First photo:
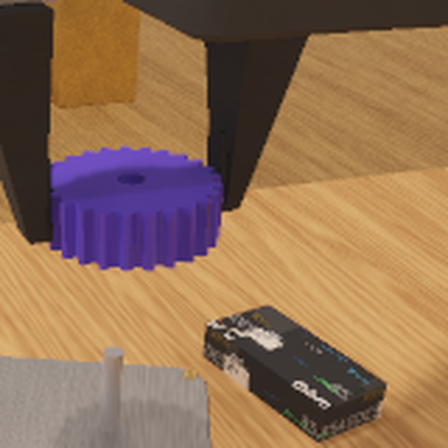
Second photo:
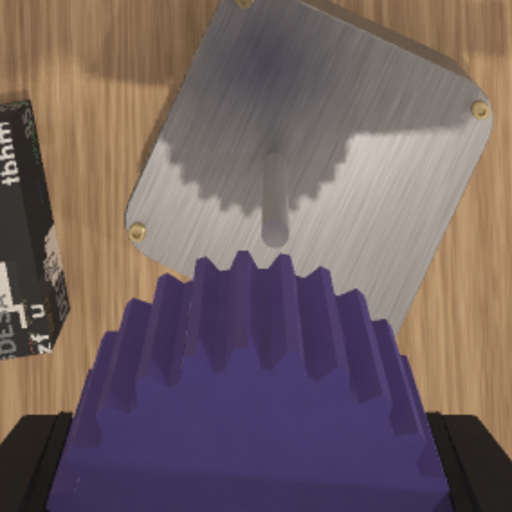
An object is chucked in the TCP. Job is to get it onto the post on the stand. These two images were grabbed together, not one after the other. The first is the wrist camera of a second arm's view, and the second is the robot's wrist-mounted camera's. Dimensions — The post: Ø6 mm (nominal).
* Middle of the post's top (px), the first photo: (113, 351)
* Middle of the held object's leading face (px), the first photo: (130, 231)
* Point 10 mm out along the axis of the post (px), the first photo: (115, 321)
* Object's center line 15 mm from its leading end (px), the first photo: (131, 180)
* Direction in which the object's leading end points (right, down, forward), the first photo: [0.03, 0.84, 0.54]
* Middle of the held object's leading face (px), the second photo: (250, 419)
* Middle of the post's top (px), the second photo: (275, 233)
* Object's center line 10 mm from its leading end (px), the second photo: (250, 502)
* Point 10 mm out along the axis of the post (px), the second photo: (275, 269)
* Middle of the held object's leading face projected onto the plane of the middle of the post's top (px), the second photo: (257, 241)
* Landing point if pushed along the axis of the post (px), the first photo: (123, 346)
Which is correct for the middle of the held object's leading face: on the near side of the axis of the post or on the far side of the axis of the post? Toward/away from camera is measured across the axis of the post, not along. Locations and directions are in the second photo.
Far side
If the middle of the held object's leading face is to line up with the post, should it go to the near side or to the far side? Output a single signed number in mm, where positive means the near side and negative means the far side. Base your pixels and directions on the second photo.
+2
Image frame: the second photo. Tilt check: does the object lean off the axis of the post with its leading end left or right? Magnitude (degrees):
Left, 2°
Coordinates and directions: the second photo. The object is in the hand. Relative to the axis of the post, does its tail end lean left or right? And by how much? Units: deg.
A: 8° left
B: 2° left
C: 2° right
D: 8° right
C
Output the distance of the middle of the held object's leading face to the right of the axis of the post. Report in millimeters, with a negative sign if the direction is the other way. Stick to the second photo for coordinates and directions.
-4
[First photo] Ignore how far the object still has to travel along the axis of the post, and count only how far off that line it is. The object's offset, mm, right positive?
3 mm
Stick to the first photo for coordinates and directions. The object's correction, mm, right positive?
-3 mm
